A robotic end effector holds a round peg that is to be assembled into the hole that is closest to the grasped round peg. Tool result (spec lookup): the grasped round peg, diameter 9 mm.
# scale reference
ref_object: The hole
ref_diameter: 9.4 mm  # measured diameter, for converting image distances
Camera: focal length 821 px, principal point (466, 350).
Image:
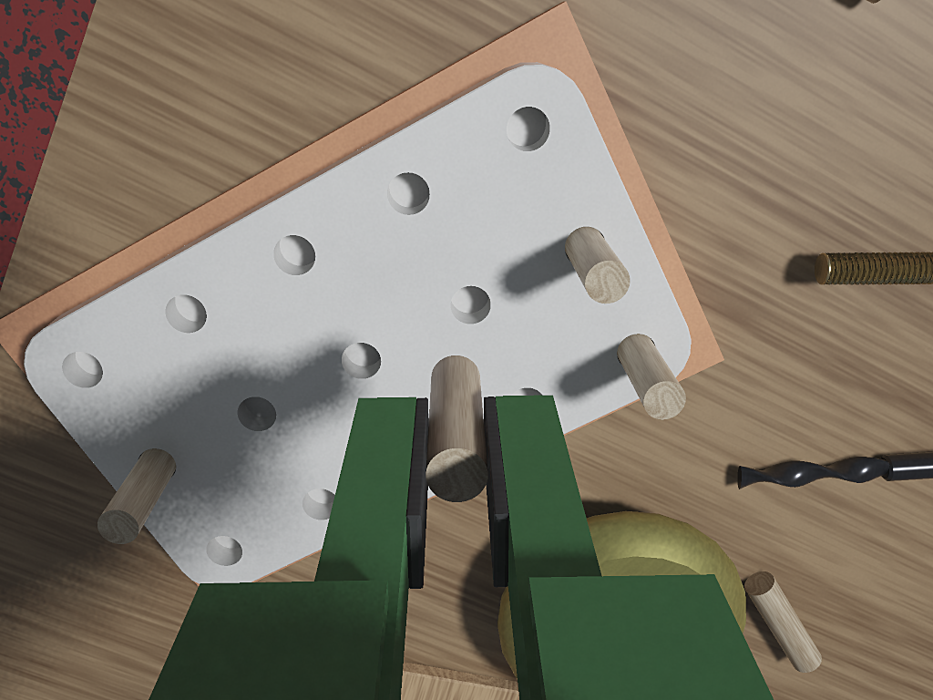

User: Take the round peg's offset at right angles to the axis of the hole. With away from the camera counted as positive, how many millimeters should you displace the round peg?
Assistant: 1.8 mm
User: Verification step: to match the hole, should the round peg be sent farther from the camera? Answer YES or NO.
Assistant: YES
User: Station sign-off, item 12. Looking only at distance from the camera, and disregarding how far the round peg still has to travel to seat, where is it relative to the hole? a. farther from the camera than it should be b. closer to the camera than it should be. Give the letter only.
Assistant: b
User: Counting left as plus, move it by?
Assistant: -4.2 mm
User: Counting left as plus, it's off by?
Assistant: 4.2 mm
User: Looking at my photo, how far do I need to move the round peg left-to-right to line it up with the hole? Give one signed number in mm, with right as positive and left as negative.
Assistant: +4.2 mm
